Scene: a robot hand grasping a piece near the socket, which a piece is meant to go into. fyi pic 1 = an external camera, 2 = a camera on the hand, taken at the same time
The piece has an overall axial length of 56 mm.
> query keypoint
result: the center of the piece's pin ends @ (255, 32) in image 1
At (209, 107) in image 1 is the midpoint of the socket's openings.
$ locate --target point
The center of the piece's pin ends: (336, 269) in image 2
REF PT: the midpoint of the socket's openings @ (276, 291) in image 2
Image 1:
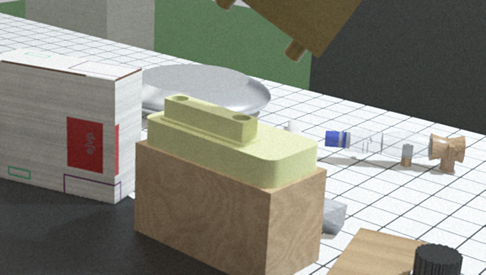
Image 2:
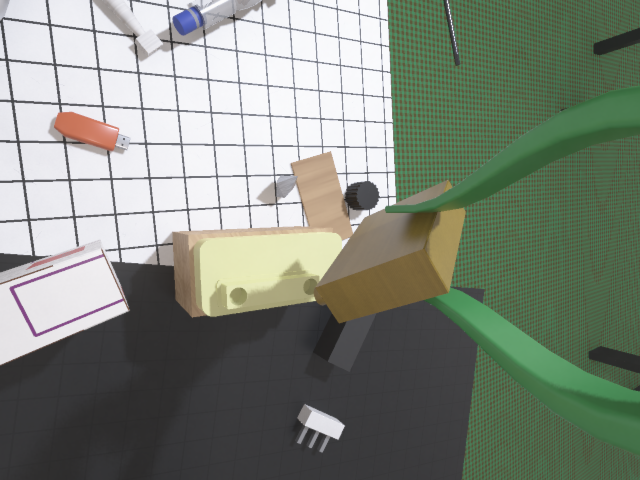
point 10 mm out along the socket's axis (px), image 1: (210, 88)
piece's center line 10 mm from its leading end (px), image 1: (267, 15)
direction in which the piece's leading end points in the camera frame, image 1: [-0.58, 0.78, 0.25]
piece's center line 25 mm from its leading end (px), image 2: (381, 252)
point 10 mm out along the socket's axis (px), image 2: (283, 294)
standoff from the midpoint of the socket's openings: 39.7 mm
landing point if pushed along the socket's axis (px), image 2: (298, 261)
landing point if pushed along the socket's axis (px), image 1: (250, 108)
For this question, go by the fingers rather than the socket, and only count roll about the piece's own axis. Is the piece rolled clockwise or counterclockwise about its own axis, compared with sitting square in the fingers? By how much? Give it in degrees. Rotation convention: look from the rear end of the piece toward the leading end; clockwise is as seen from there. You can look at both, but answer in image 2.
25° counterclockwise
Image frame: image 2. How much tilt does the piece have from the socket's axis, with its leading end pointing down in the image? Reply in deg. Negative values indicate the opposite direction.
29
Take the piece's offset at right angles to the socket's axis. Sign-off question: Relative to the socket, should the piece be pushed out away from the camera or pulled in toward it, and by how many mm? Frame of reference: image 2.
In toward the camera, 7.6 mm
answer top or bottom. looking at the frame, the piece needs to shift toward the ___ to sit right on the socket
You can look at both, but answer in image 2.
bottom
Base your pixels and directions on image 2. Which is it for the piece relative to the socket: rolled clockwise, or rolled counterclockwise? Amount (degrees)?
30° counterclockwise
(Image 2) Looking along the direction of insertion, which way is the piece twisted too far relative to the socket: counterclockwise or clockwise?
counterclockwise
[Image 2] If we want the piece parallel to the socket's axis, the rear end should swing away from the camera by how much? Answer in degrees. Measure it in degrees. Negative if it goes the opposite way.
-16
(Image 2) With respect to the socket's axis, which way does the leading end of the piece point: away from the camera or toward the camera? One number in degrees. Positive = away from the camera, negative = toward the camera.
-16
